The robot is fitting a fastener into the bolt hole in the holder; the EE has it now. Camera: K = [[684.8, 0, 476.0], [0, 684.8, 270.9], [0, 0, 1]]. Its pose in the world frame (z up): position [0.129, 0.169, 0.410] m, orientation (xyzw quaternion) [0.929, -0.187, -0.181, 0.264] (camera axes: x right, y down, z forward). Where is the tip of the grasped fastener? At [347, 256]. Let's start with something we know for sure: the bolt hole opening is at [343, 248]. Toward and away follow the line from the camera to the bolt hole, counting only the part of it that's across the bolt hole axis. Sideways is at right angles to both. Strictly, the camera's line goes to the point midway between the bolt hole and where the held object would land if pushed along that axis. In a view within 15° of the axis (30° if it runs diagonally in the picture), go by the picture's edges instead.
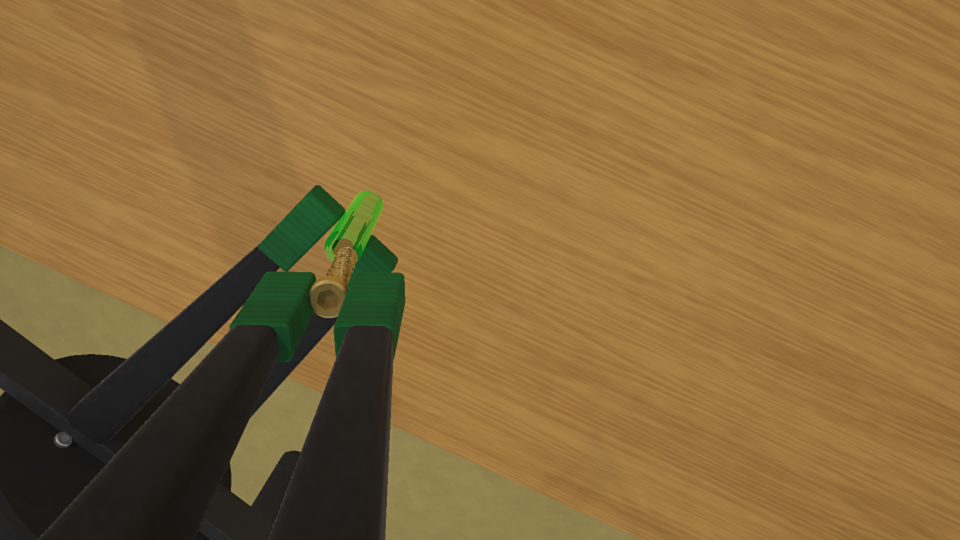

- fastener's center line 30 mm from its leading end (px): [330, 295]
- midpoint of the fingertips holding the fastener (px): [335, 288]
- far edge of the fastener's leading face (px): [342, 264]
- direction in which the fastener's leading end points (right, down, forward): [-0.07, -0.28, 0.96]
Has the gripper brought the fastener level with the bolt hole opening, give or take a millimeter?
yes
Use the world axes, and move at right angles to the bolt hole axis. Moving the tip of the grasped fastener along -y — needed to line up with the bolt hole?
no
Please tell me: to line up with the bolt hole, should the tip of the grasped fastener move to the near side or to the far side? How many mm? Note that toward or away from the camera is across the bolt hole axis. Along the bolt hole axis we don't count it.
near side, 1 mm
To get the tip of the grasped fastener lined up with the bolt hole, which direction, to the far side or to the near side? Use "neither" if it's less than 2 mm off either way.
neither
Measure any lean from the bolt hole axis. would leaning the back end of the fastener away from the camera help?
yes
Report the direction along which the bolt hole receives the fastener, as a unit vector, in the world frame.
[-0.33, -0.13, -0.93]
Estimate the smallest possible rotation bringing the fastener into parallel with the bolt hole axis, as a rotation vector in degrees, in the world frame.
[2, -5, 0]
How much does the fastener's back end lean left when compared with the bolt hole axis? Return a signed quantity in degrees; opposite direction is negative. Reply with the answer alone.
-1
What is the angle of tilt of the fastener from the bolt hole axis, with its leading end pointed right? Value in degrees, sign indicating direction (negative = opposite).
-1
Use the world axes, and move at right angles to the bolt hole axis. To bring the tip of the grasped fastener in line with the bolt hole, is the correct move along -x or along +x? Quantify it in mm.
0 mm
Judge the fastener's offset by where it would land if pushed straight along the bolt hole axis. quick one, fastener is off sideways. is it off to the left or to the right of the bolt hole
to the right
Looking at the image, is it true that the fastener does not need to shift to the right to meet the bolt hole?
Yes
